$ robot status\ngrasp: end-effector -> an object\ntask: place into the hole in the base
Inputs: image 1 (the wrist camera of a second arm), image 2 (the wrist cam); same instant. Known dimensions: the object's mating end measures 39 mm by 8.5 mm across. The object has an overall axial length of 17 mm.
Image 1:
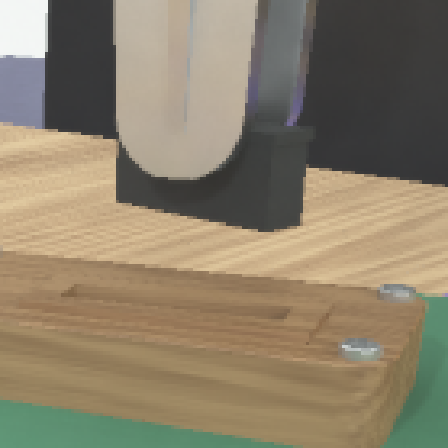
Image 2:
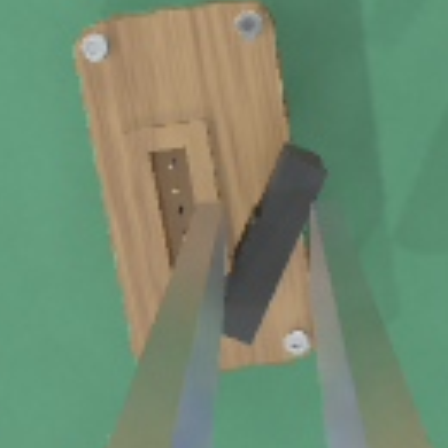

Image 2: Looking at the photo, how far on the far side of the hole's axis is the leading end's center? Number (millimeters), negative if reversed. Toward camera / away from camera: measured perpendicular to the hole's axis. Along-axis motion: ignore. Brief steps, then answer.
Image 2: leading end at [268, 225], hole at [181, 228]
Image 1: leading end at [202, 213], hole at [173, 301]
Let g be the gap along the axis, d the offset away from image 2's camera, and s the offset to the right in image 2
s ≈ 19.8 mm
In image 2 it looks -5.8 mm out along the axis: 0.36 g + 0.92 d - 0.13 s = -5.8
In image 1 it looks 16.5 mm out along the axis: 0.96 g - 0.15 d + 0.23 s = 16.5
Solving: g = 11.2 mm, d = -7.9 mm
Final answer: -7.9
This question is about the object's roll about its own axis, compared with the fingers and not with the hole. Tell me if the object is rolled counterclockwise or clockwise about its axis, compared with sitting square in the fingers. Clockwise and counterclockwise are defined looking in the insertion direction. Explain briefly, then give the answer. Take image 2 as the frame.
Across its leading end, its midline runs from [251, 218] to [285, 232]
Square in the fingers, that would run from [249, 226] to [287, 225]
So it's rolled about 23° clockwise
Final answer: clockwise
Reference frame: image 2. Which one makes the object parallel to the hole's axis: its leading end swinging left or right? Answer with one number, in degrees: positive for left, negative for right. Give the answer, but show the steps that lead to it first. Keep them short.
Leading end at [268, 225]
10 mm back along its center line: [268, 240]
If it were straight, that would be at [268, 242]
The difference has a component of 0.0 px left
At about 4.7 px/mm, that's 0.0 / 4.7 = 0.0 mm
Its back end leans asin(0.0 / 10) = 0° that way
Final answer: 0
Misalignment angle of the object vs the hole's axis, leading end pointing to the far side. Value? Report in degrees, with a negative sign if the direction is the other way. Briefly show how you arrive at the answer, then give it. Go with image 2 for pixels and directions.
Leading end at [268, 225]
10 mm back along its center line: [268, 240]
If it were straight, that would be at [268, 242]
The difference has a component of 1.4 px to the near side
At about 4.45 px/mm, that's 1.4 / 4.45 = 0.3 mm
Its back end leans asin(0.3 / 10) = 2° that way, so its leading end points to the far side
Final answer: 2
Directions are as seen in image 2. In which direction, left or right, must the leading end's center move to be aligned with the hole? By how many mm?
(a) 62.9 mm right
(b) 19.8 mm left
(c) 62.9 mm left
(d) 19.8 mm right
b
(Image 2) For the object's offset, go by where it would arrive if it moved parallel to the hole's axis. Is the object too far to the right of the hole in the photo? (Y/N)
Y
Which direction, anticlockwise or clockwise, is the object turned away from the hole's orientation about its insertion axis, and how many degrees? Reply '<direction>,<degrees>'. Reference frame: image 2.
clockwise,31
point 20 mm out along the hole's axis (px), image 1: [182, 188]
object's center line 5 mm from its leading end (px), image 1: [204, 186]
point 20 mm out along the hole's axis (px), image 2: [171, 261]
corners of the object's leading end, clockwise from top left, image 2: [284, 140], [320, 154], [252, 308], [218, 294]
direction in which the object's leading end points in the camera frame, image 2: [-0.01, -0.17, 0.98]
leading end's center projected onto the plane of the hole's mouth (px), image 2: [268, 209]
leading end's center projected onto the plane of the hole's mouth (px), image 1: [197, 271]
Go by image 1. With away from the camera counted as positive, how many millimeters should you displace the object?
-21.0 mm
